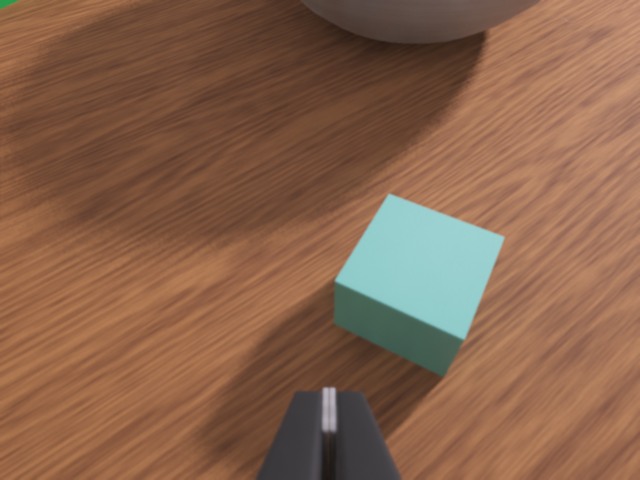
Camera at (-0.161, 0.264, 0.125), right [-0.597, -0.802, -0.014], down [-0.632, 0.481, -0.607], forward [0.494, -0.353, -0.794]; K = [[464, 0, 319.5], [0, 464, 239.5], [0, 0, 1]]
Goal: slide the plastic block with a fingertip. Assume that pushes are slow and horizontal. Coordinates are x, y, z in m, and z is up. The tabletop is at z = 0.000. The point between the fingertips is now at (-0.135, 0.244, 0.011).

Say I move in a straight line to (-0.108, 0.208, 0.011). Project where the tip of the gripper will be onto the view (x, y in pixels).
(370, 268)

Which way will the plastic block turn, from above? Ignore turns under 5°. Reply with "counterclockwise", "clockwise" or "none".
clockwise

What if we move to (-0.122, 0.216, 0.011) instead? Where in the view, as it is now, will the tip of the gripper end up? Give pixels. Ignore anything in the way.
(381, 319)

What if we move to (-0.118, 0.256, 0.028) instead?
(235, 368)

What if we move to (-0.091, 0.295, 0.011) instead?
(57, 400)

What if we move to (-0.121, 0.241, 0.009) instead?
(305, 373)
